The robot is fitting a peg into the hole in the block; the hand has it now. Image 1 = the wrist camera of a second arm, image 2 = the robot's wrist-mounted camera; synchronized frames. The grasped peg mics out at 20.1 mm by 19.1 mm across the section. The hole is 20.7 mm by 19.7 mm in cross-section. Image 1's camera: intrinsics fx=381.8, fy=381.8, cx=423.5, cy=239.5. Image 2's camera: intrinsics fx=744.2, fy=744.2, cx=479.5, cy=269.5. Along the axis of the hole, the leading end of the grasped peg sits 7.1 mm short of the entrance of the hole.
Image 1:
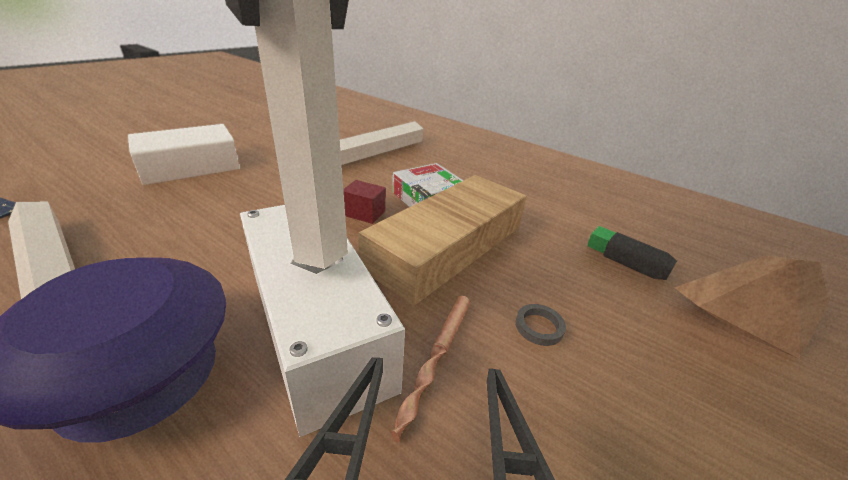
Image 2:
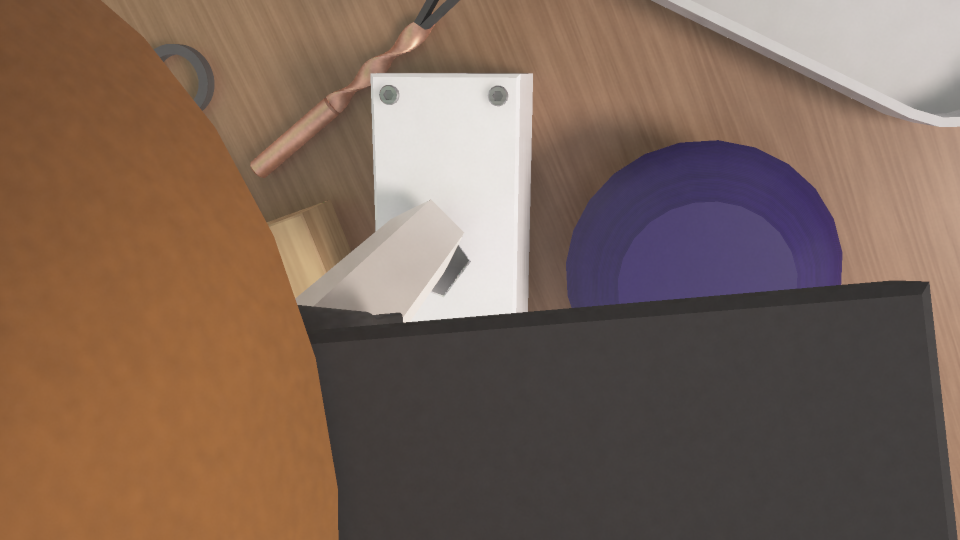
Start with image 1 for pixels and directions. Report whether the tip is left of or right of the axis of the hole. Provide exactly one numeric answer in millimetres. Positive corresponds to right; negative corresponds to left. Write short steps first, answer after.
Tip at (320, 254), hole at (317, 256)
Gap along the axis ≈ 7.1 mm
Pushed straight in, it lands at (322, 268)
Its miss has a component of 3.4 px right
Scale that way ≈ 2.53 px/mm
Offset = 3.4 / 2.53 = 1.3 mm
So: +1.3

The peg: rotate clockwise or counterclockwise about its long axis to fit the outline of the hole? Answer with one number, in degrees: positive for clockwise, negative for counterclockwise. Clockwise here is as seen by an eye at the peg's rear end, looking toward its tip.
+9

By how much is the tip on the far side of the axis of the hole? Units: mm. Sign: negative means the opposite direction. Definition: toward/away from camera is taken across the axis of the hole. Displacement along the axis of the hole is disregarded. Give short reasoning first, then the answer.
Image 1: tip at (320, 254), hole at (317, 256)
Image 2: tip at (426, 237), hole at (431, 259)
Let g be the gap along the axis, d the offset away from image 1's camera, and s the offset to the right in image 1
s ≈ 1.3 mm
In image 1 it looks 0.9 mm out along the axis: 0.8 g + 0.6 d = 0.9
In image 2 it looks -3.6 mm out along the axis: 0.33 g + 0.83 d + 0.46 s = -3.6
Solving: g = 7.0 mm, d = -7.8 mm
So: -7.8

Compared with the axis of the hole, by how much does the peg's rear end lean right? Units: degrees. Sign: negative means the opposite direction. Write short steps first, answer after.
Tip at (320, 254)
50 mm back along its center line: (305, 126)
If it were straight, that would be at (307, 127)
The difference has a component of 1.7 px left
At about 3.27 px/mm, that's 1.7 / 3.27 = 0.5 mm
Its rear end leans asin(0.5 / 50) = 1° that way, so its tip points right
So: -1

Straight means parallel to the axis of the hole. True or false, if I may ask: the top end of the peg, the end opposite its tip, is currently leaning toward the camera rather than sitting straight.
False

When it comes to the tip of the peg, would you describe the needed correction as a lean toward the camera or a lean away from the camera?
Away
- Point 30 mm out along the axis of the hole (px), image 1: (310, 192)
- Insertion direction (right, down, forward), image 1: [-0.07, 0.82, 0.57]
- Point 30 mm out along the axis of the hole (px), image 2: (403, 290)
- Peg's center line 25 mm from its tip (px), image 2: (402, 263)
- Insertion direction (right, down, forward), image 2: [0.16, -0.26, 0.95]
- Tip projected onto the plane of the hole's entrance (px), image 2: (432, 231)

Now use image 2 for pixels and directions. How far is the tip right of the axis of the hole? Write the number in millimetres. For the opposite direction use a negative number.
+0.4

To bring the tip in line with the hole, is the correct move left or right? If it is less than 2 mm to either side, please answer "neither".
neither

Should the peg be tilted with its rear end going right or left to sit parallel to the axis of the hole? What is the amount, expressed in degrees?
0 degrees
